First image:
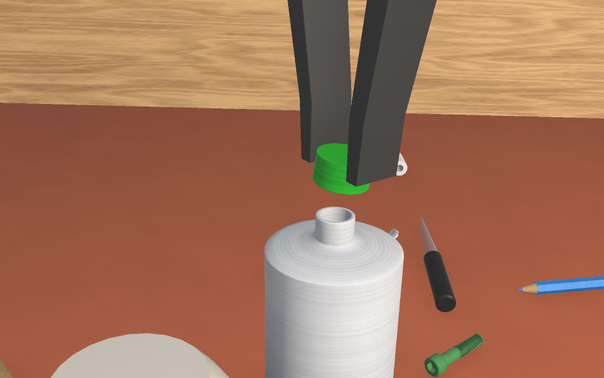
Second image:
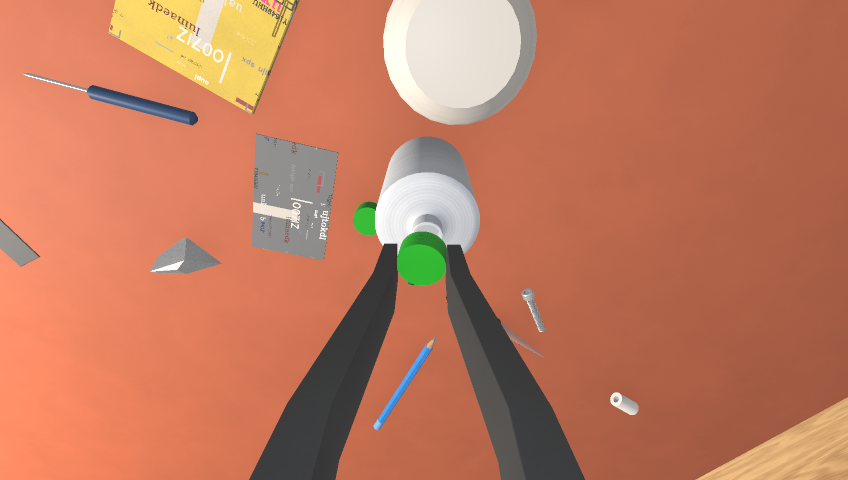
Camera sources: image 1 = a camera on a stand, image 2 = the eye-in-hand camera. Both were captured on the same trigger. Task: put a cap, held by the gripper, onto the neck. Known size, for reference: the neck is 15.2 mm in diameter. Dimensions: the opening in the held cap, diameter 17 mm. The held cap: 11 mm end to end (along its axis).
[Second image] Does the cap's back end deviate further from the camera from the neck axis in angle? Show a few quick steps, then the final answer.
If it were straight, the cap would be seen about 29° from end-on
It's seen about 34° from end-on
Its back end leans 34 - 29 = 5° further from the camera, so its leading end points nearer to the camera
So: yes
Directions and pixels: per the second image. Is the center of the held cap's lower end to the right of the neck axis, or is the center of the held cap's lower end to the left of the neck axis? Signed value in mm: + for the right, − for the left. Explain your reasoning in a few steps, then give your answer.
Leading end at (423, 251), neck at (427, 236)
Gap along the axis ≈ 13.9 mm
Pushed straight on, it lands at (423, 237)
Its miss has a component of 3.5 px to the left
Scale that way ≈ 2.08 px/mm
Offset = 3.5 / 2.08 = 1.7 mm
So: -1.7
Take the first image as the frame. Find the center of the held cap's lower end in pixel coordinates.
(340, 182)
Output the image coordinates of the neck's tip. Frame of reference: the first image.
(335, 214)
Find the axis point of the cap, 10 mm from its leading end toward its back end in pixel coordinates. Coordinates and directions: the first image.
(345, 157)
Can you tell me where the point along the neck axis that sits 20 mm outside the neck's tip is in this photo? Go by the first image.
(337, 165)
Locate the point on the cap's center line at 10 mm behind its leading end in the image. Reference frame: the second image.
(421, 264)
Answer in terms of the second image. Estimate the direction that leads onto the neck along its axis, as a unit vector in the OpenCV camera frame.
[0.00, -0.46, 0.89]
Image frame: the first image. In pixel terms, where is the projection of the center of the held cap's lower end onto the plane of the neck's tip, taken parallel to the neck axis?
(339, 215)
